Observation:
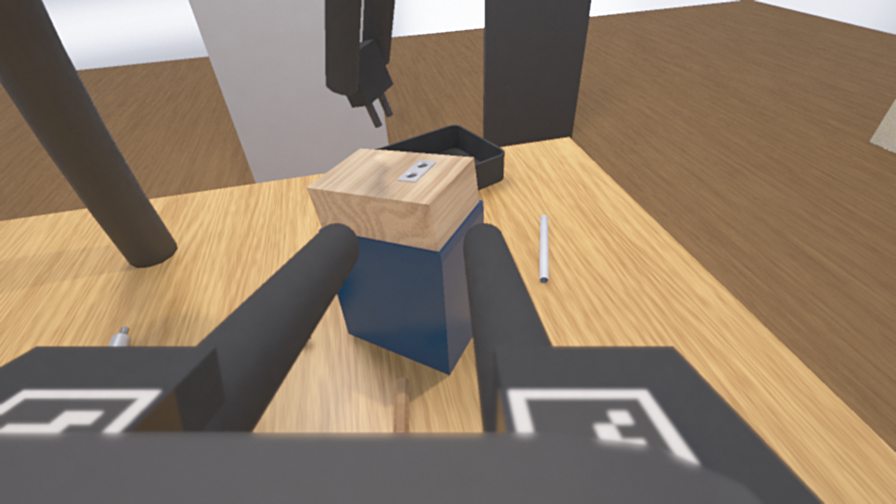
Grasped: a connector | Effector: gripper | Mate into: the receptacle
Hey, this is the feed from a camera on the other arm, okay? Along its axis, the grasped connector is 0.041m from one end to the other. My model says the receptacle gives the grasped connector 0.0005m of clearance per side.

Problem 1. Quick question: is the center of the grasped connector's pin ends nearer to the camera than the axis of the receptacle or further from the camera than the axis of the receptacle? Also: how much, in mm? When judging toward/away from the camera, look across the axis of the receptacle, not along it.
Further, 32.6 mm
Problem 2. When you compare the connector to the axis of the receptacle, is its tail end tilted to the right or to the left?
Left
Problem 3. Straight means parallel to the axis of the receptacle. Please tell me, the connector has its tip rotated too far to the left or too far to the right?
Too far to the right.
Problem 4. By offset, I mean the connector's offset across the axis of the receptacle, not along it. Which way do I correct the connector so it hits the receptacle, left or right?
right
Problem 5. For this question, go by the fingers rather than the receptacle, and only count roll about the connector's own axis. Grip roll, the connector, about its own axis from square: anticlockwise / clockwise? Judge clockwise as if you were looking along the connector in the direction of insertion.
Clockwise
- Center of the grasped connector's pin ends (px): [384, 120]
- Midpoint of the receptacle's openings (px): [417, 169]
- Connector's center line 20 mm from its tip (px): [369, 88]
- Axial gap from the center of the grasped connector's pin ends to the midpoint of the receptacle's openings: 19.6 mm
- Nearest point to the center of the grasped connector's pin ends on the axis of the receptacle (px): [409, 136]
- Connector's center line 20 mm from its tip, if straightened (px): [375, 85]
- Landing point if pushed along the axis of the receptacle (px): [391, 151]
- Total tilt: 11°
